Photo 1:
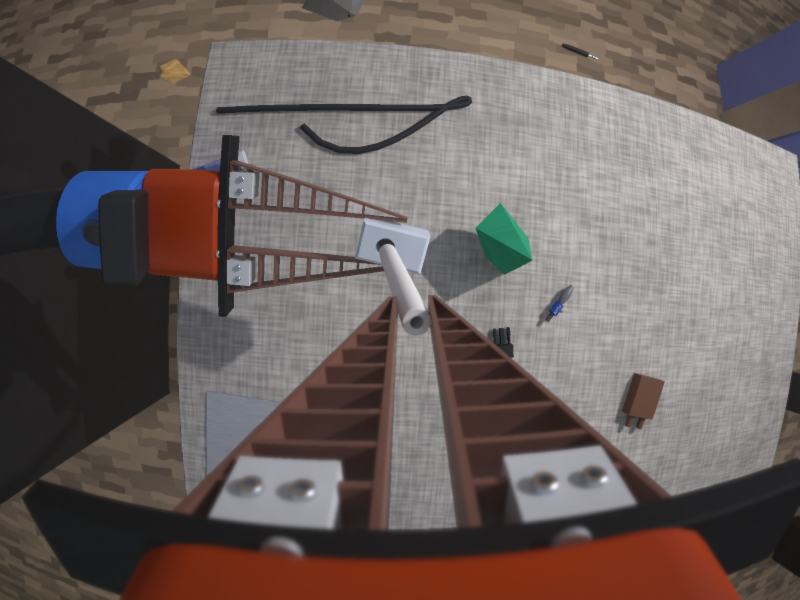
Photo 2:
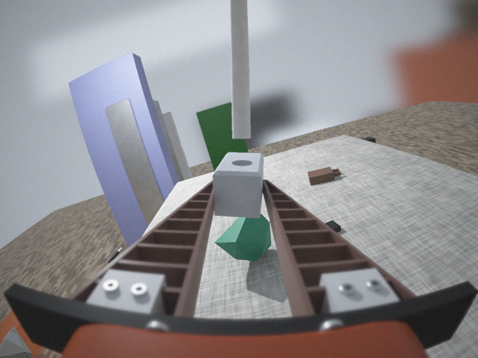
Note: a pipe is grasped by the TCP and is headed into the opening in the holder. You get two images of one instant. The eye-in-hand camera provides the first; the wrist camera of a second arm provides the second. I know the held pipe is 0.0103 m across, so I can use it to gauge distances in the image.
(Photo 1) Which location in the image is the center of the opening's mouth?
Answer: [385, 248]

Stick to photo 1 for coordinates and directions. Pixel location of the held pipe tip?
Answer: [387, 252]

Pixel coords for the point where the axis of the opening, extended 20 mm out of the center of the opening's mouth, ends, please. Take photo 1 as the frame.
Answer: [383, 255]

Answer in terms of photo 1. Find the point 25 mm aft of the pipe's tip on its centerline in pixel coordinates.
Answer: [391, 262]

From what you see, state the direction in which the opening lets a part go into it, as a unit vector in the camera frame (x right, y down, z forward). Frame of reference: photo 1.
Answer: [0.02, -0.31, 0.95]

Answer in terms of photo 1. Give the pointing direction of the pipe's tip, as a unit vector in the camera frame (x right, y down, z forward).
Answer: [-0.11, -0.31, 0.95]

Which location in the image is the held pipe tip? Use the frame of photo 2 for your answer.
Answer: [241, 138]

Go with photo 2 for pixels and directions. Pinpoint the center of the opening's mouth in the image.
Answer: [242, 162]

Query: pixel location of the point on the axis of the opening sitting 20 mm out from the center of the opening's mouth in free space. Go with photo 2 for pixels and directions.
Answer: [242, 128]

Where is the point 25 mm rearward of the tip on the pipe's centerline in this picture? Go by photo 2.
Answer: [240, 94]

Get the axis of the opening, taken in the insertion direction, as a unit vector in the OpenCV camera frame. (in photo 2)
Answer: [0.01, 0.94, 0.33]

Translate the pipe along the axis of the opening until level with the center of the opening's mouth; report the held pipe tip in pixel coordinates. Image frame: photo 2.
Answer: [241, 161]

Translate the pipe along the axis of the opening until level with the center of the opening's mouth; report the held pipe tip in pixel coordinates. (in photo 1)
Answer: [388, 247]

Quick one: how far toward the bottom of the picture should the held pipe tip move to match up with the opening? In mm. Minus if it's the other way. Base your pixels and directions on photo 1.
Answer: 0

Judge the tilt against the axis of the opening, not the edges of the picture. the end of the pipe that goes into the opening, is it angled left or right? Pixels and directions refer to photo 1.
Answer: left

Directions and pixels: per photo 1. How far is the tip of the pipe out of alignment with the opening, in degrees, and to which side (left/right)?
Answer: 7 degrees, left

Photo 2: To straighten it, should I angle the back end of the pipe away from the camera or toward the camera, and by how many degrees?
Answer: Toward the camera, 7 degrees

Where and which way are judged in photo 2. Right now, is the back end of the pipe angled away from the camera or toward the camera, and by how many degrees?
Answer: Away from the camera, 7 degrees
